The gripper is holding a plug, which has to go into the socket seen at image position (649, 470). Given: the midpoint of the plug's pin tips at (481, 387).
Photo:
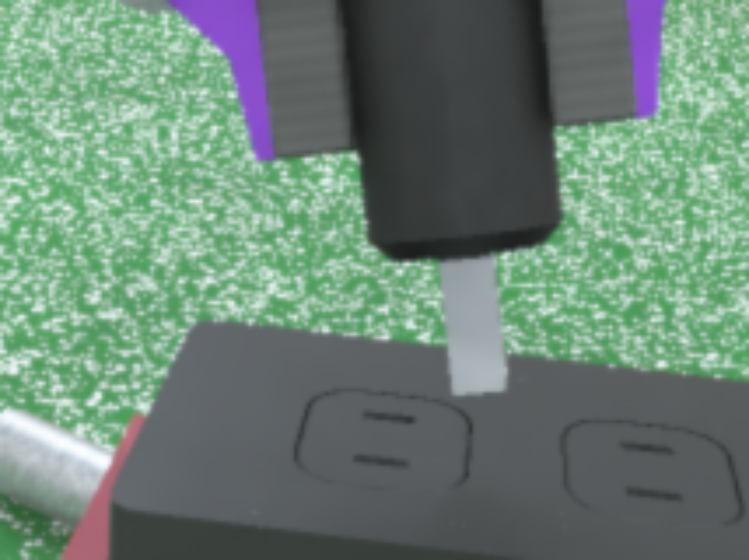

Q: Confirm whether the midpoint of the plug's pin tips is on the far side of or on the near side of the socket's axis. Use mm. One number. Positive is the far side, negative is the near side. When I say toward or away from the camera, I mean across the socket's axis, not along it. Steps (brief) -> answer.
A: Tip at (481, 387), socket at (649, 470)
Gap along the axis ≈ 12.0 mm
Pushed straight in, it lands at (470, 474)
Its miss has a component of 32.8 px to the near side
Scale that way ≈ 3.63 px/mm
Offset = 32.8 / 3.63 = 9.0 mm
So: -9.0

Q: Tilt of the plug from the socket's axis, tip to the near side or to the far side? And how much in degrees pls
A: near side, 16°

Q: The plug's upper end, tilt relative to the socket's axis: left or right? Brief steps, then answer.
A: Tip at (481, 387)
30 mm back along its center line: (455, 141)
If it were straight, that would be at (510, 152)
The difference has a component of 61.3 px left
At about 8.5 px/mm, that's 61.3 / 8.5 = 7.2 mm
Its upper end leans asin(7.2 / 30) = 14° that way, so its tip points right
So: left

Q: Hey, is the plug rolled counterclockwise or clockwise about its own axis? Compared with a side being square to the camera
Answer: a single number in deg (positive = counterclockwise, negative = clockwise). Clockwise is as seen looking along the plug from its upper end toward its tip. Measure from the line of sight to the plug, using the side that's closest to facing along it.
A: -2

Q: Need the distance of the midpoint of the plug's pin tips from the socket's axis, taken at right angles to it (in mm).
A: 23.8 mm
